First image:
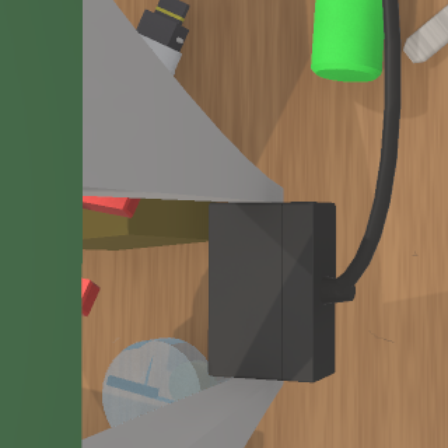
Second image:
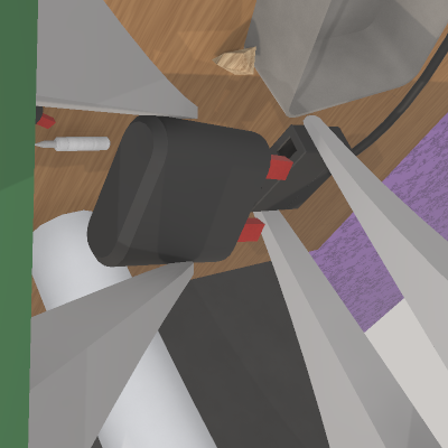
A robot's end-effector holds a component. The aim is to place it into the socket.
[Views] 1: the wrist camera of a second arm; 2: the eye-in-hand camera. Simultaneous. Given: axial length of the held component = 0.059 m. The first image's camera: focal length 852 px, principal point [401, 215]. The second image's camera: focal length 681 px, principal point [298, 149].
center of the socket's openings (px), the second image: [269, 169]
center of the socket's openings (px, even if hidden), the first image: [222, 287]

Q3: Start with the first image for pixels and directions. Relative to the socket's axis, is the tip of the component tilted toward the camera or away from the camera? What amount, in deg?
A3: 1.8° away
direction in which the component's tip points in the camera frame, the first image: [0.94, 0.17, -0.28]
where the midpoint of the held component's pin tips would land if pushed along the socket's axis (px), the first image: [176, 249]

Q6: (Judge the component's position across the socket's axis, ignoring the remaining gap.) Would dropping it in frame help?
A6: Yes

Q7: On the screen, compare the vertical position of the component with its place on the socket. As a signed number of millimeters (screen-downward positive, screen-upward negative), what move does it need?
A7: +7.5 mm
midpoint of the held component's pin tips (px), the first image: [113, 248]
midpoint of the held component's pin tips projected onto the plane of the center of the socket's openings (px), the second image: [304, 197]
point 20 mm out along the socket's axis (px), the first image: [142, 284]

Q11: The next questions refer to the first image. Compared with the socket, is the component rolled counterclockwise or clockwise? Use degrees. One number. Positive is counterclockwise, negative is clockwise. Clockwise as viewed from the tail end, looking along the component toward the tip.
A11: 26.5

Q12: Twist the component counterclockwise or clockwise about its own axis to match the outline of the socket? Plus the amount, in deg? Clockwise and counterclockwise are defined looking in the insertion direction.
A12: 26.5° clockwise

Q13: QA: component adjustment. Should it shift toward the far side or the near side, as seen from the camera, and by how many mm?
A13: Far side, 18.3 mm

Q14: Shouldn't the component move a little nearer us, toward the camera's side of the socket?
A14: No
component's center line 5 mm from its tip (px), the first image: [92, 244]
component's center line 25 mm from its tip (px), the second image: [216, 196]

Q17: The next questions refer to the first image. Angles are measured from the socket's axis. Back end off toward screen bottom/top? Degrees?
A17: Toward screen top, 9.5°

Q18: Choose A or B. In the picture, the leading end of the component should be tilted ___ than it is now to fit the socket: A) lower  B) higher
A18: B
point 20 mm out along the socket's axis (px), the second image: [223, 170]
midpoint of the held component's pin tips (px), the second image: [271, 199]

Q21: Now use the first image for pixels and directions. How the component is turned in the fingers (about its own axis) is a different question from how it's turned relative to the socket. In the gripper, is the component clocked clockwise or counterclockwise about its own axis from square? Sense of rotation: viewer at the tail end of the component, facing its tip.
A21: clockwise
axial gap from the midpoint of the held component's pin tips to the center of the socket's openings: 14.5 mm
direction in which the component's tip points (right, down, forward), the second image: [0.61, 0.10, 0.79]

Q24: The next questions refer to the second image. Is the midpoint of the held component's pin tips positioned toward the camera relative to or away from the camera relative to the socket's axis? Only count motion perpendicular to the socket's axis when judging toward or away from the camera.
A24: toward

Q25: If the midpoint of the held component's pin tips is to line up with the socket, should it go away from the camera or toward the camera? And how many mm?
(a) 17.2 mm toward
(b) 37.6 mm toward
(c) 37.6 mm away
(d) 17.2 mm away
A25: d
